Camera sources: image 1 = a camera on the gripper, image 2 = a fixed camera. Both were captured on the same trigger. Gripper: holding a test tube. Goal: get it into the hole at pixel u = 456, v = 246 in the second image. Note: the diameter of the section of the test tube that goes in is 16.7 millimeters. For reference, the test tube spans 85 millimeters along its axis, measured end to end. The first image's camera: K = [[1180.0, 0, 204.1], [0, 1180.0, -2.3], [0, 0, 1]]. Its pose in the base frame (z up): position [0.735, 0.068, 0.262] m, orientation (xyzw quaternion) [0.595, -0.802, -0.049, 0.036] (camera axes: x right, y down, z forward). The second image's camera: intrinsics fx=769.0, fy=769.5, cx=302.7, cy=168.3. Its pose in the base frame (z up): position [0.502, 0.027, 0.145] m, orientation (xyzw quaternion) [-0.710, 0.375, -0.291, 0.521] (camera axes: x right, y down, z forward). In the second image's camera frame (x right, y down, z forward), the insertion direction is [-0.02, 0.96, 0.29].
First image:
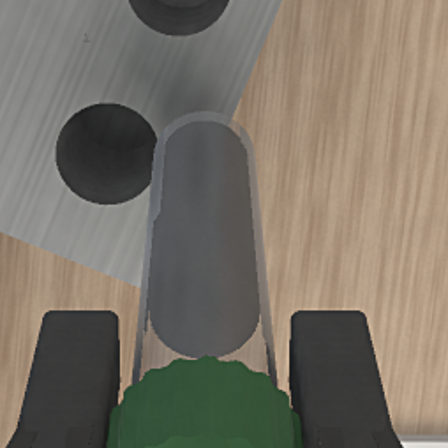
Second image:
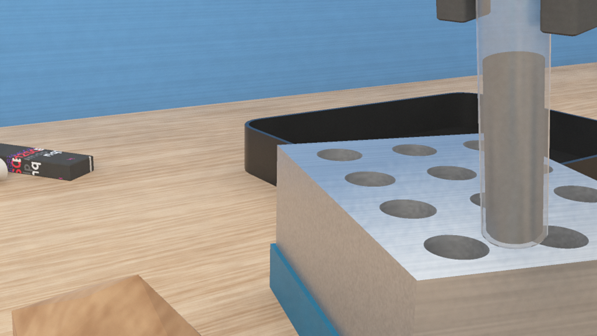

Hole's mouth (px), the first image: (107, 154)
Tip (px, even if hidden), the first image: (204, 156)
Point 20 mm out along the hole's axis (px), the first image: (97, 186)
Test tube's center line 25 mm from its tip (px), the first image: (204, 228)
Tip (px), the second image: (514, 234)
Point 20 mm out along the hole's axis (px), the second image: (462, 177)
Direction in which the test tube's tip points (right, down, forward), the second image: [0.11, 0.91, 0.39]
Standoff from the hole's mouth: 8 mm
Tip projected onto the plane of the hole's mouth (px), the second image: (510, 264)
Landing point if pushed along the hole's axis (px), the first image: (204, 143)

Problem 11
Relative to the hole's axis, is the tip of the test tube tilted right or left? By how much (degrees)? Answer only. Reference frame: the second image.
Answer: 6° right

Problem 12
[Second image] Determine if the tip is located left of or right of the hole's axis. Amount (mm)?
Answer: 15 mm right

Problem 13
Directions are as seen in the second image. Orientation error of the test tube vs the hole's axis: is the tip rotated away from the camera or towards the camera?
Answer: Away

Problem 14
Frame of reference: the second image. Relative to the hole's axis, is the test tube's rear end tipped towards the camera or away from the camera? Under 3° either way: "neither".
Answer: Towards

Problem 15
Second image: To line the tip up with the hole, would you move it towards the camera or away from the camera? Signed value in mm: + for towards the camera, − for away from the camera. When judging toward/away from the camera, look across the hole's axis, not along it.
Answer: -8

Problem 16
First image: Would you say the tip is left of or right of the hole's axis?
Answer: Right

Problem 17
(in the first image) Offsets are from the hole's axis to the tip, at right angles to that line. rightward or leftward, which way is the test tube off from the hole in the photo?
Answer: rightward
